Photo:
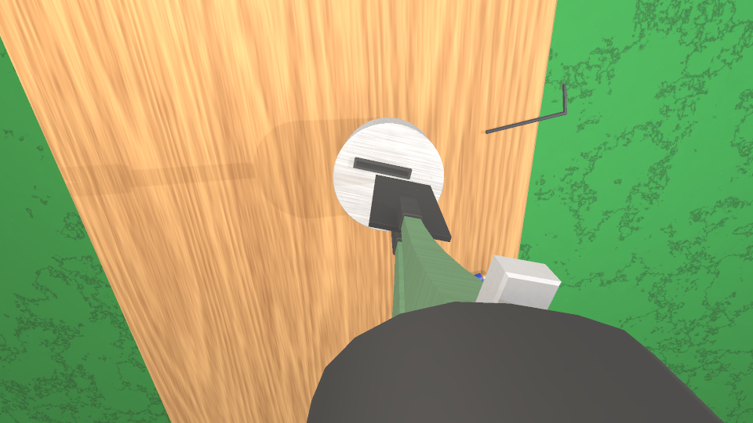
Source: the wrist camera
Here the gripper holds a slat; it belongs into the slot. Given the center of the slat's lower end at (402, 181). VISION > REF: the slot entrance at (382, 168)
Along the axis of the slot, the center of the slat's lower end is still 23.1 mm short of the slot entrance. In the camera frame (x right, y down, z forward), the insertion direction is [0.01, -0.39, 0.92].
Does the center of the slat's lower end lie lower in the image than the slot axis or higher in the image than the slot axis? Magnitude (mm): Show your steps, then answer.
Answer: Leading end at (402, 181), slot at (382, 168)
Gap along the axis ≈ 23.1 mm
Pushed straight in, it lands at (401, 174)
Its miss has a component of 5.3 px toward the bottom of the picture
Scale that way ≈ 1.13 px/mm
Offset = 5.3 / 1.13 = 4.7 mm
Answer: 4.7 mm lower
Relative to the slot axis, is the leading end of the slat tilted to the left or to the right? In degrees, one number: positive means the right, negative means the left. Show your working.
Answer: Leading end at (402, 181)
30 mm back along its center line: (404, 193)
If it were straight, that would be at (405, 193)
The difference has a component of 0.5 px to the left
At about 1.41 px/mm, that's 0.5 / 1.41 = 0.4 mm
Its tail end leans asin(0.4 / 30) = 1° that way, so its leading end points to the right
Answer: 1
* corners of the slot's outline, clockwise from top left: (356, 160), (409, 171), (407, 176), (356, 165)
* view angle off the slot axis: 14°
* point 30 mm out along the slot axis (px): (382, 178)
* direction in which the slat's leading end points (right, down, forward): [0.02, -0.39, 0.92]
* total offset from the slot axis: 17.0 mm
